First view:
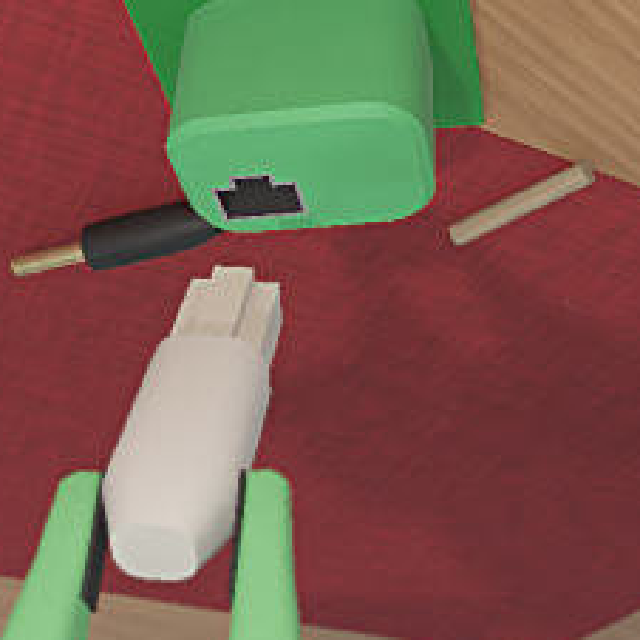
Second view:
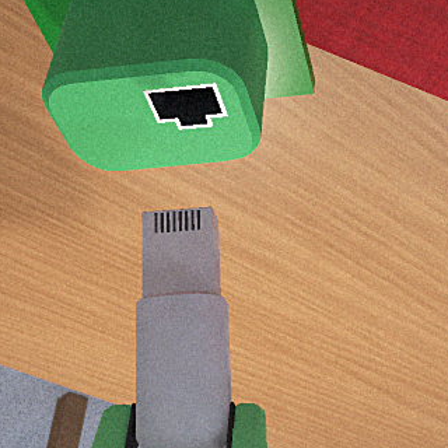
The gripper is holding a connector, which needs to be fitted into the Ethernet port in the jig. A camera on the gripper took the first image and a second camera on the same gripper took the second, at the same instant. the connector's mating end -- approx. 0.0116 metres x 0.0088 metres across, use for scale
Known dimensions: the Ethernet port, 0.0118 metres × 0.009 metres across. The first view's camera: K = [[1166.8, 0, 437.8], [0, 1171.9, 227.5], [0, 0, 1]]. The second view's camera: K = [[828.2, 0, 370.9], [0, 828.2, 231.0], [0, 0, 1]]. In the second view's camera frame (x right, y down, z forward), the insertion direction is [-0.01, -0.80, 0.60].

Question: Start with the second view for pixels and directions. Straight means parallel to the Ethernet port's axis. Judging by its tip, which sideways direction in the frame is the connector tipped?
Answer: Left
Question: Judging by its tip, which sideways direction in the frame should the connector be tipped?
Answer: Right
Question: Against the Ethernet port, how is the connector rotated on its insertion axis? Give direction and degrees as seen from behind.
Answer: Clockwise 7.6°
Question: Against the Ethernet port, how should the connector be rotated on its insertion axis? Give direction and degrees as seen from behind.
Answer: Anticlockwise 7.6°
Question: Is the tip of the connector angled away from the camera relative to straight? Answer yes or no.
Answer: no
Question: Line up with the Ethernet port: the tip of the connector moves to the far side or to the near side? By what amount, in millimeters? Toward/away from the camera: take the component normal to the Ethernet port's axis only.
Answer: 5.2 mm to the near side
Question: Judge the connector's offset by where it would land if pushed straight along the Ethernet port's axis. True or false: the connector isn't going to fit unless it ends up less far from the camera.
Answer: True
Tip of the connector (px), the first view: [238, 299]
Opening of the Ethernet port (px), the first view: [260, 201]
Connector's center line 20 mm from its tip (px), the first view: [203, 402]
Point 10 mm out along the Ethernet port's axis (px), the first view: [254, 256]
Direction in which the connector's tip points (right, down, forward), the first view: [0.06, -0.57, 0.82]
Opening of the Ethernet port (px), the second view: [186, 103]
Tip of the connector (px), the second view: [180, 215]
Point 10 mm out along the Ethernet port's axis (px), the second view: [179, 144]
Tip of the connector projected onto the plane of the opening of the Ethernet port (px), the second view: [195, 125]
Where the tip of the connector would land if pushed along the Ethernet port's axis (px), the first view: [250, 177]
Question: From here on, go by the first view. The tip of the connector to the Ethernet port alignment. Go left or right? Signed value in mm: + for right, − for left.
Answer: +1.7
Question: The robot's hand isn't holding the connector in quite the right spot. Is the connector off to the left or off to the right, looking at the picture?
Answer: It's off to the left.
